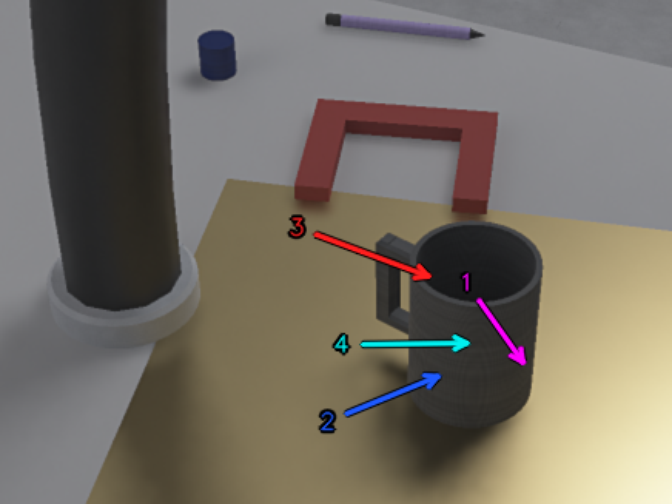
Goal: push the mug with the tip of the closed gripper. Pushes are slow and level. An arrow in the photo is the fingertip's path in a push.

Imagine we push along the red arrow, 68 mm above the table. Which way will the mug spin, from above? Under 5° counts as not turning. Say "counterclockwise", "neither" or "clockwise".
neither

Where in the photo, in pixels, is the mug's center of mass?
(463, 328)

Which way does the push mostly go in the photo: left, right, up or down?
right
